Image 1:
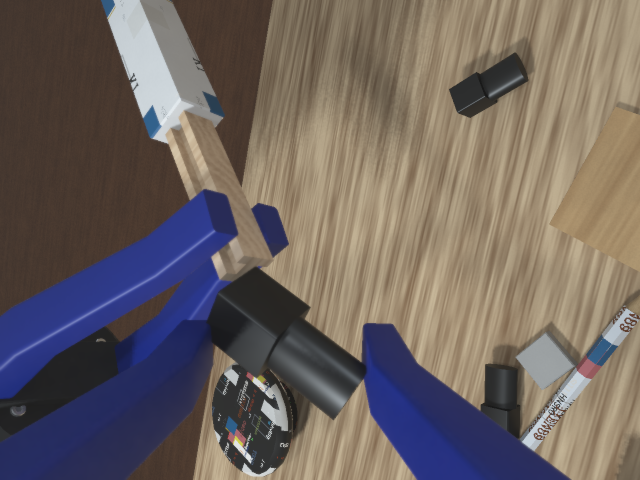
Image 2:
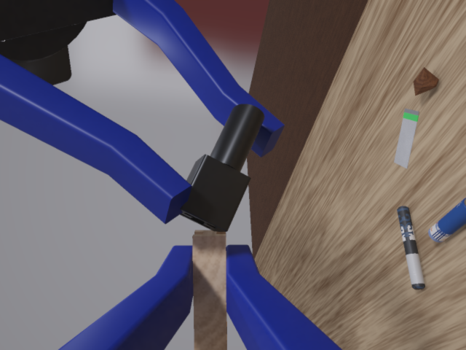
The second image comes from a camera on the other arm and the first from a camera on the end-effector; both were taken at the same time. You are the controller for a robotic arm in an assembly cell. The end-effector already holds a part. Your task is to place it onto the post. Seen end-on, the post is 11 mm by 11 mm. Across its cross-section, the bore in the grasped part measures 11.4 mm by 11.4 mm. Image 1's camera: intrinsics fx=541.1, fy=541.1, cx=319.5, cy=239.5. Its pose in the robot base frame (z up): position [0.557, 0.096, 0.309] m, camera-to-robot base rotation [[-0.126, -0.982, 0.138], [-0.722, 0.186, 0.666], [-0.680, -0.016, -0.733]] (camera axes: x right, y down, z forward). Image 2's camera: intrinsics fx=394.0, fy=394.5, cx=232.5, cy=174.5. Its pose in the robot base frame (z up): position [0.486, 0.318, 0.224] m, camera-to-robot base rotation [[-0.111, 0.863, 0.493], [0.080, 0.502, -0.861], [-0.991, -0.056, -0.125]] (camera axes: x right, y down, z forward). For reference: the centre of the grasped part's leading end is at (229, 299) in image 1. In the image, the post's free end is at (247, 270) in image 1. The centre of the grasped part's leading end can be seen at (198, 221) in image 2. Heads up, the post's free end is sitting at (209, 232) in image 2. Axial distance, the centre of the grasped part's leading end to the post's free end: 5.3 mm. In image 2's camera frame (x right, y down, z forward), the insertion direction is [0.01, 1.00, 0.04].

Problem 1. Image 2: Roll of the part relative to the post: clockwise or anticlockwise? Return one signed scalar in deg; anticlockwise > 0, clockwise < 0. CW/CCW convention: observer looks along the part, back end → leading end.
14

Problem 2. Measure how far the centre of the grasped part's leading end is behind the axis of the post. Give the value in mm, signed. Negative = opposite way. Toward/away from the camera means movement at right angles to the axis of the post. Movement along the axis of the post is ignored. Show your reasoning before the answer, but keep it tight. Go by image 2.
Image 2: leading end at (198, 221), post at (209, 232)
Image 1: leading end at (229, 299), post at (247, 270)
Let g be the gap along the axis, d the offset away from image 2's camera, and s the offset to the right in image 2
s ≈ -3.8 mm
In image 2 it looks 3.9 mm out along the axis: 0.98 g + 0.19 d = 3.9
In image 1 it looks -7.4 mm across the axis (right is positive): 0.72 d + 0.69 s = -7.4
Solving: g = 5.3 mm, d = -6.6 mm
=> -6.6

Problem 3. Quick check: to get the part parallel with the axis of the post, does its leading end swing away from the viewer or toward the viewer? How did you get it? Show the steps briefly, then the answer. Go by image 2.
If it were straight, the part would be seen about 81° from end-on
It's seen about 96° from end-on
Its back end leans 96 - 81 = 15° away from the viewer, so its leading end points toward the viewer
=> Away

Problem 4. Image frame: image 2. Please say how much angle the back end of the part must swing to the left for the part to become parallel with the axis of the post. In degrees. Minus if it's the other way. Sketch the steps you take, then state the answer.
Leading end at (198, 221)
30 mm back along its center line: (235, 141)
If it were straight, that would be at (196, 128)
The difference has a component of 39.1 px to the right
At about 2.99 px/mm, that's 39.1 / 2.99 = 13.1 mm
Its back end leans asin(13.1 / 30) = 26° that way, so its leading end points to the left
=> 26
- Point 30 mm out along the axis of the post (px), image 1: (287, 368)
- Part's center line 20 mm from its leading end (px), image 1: (287, 344)
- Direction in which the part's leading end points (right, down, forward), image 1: [-0.79, -0.57, 0.23]
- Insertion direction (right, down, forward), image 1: [-0.40, -0.78, 0.48]
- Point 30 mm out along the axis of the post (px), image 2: (208, 145)
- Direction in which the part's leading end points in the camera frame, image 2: [-0.41, 0.88, -0.24]
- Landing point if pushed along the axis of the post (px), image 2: (198, 237)
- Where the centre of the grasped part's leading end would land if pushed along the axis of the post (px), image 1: (223, 283)

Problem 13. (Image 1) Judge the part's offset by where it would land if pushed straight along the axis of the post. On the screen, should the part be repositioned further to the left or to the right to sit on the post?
It should be repositioned further to the right.

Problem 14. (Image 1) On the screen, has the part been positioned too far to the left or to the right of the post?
It has been positioned too far to the left.
